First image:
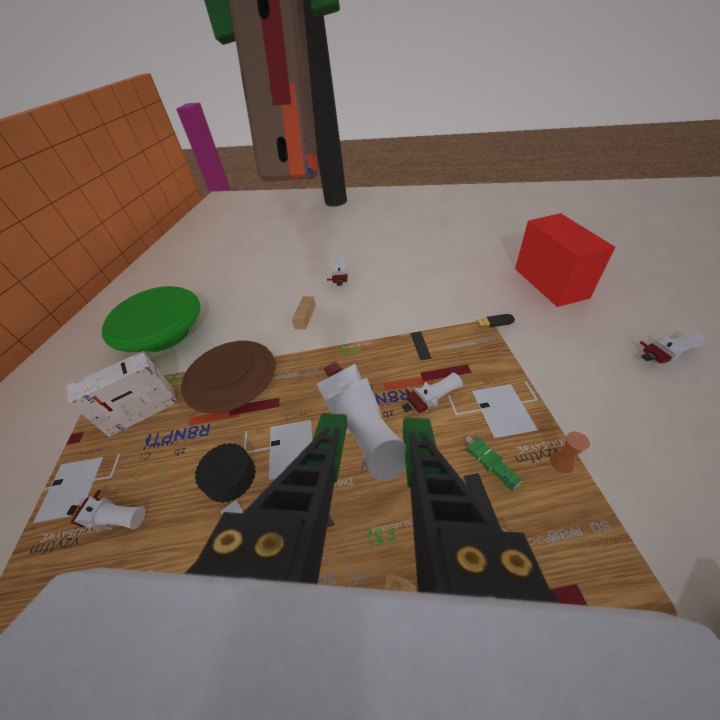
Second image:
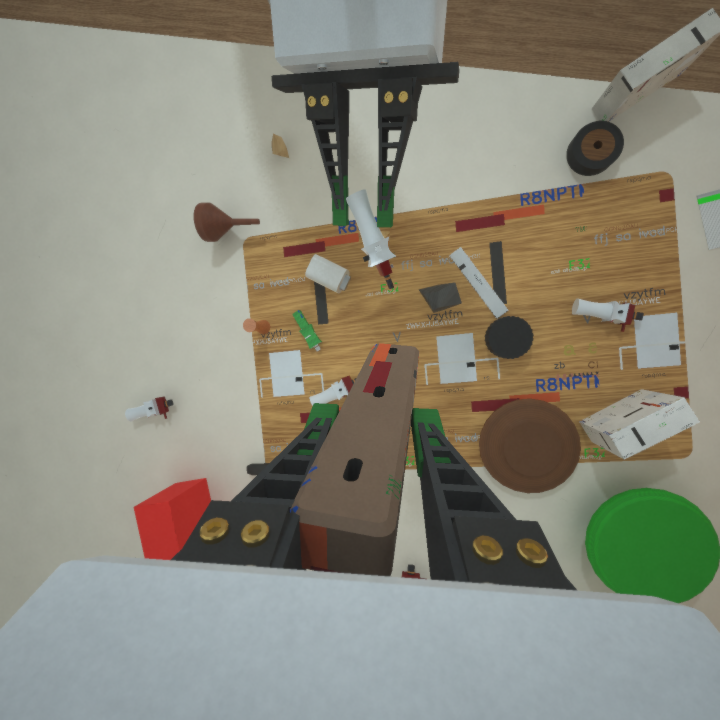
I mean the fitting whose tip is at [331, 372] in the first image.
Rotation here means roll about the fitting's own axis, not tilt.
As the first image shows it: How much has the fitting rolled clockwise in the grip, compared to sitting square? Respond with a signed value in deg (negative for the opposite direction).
-21.1
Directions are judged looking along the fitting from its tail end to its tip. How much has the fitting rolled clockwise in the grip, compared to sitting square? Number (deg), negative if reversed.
-21.1
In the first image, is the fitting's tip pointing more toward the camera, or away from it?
Away
